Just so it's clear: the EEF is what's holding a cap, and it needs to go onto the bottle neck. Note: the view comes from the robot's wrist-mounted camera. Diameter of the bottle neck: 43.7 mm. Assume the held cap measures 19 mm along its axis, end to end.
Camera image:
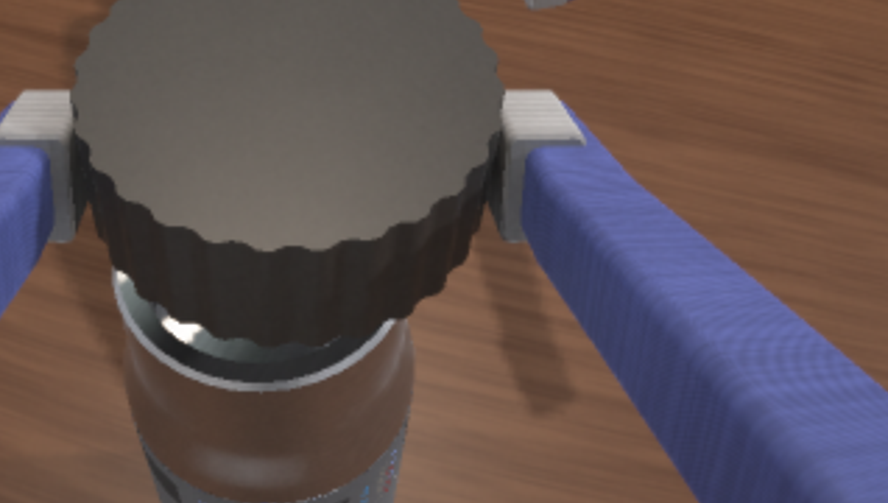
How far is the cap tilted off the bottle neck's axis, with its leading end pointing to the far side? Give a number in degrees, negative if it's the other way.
-2

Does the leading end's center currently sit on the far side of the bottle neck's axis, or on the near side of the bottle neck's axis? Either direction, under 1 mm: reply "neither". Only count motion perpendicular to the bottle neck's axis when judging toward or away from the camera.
Near side

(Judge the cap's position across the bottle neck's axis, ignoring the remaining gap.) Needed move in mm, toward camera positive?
-3 mm
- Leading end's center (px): (287, 179)

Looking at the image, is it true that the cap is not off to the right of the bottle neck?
No

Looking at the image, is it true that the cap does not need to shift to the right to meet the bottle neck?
Yes
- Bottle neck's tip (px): (261, 254)
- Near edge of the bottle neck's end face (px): (266, 382)
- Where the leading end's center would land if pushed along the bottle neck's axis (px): (290, 268)

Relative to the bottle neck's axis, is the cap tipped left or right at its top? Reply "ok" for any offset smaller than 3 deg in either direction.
ok
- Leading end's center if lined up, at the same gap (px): (254, 164)
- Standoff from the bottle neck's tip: 21 mm
